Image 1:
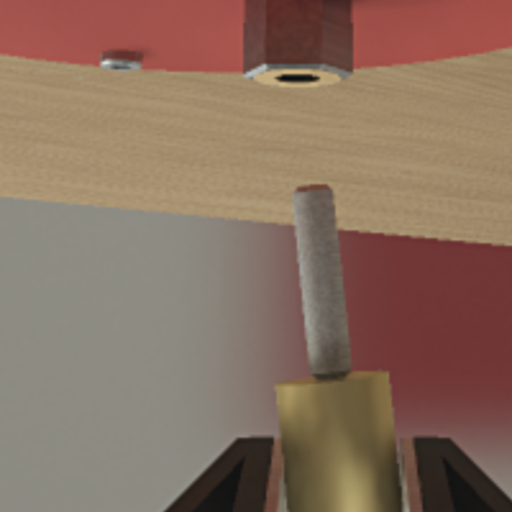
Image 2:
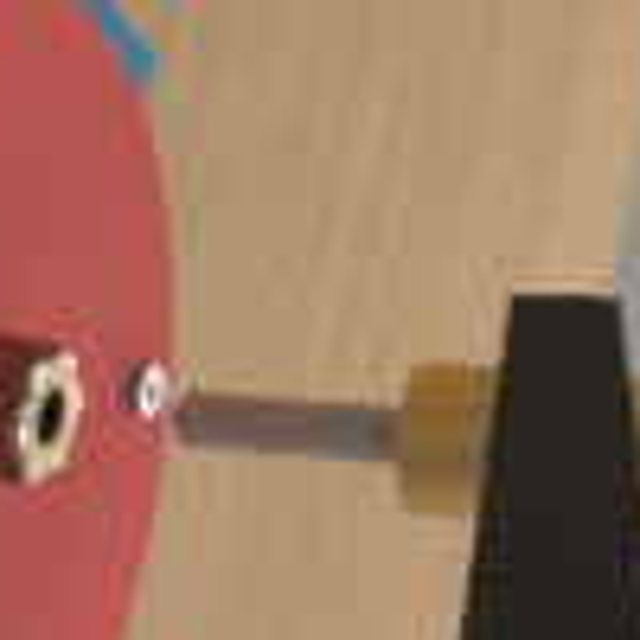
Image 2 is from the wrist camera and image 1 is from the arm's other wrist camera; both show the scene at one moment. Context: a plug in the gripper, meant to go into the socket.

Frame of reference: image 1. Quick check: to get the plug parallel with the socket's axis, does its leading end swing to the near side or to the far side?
far side
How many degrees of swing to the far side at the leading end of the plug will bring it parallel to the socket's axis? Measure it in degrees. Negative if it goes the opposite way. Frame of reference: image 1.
4
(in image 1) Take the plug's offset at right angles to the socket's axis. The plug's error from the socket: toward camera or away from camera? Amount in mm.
Away from camera, 1.3 mm.
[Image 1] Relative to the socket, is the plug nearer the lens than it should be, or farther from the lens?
Farther
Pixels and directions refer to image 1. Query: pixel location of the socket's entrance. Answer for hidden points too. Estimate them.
[297, 78]
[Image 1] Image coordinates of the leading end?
[311, 185]
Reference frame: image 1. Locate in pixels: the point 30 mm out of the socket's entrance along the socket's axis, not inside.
[294, 398]
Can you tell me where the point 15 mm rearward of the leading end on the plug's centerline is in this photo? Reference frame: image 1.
[328, 345]
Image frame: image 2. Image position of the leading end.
[181, 418]
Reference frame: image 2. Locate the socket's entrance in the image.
[50, 416]
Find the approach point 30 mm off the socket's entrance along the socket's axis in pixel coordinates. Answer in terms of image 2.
[434, 504]
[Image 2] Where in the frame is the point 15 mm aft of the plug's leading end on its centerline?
[379, 434]
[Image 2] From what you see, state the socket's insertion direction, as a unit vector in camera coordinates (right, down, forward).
[-0.95, -0.22, 0.22]
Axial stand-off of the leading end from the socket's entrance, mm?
10.3 mm
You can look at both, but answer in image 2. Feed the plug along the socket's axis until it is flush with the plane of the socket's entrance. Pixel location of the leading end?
[55, 390]
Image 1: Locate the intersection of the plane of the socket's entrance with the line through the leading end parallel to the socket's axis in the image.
[312, 81]
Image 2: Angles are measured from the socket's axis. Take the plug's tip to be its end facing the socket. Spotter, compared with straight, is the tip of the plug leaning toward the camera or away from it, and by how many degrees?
Away from the camera, 2°
